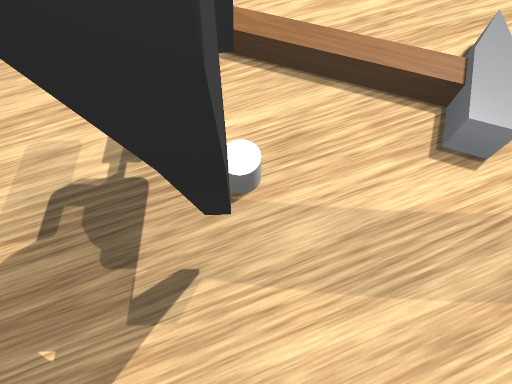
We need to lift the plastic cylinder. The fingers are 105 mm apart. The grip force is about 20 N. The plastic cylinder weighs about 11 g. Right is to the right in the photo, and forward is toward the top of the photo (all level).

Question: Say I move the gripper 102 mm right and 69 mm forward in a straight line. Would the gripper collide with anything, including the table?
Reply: No
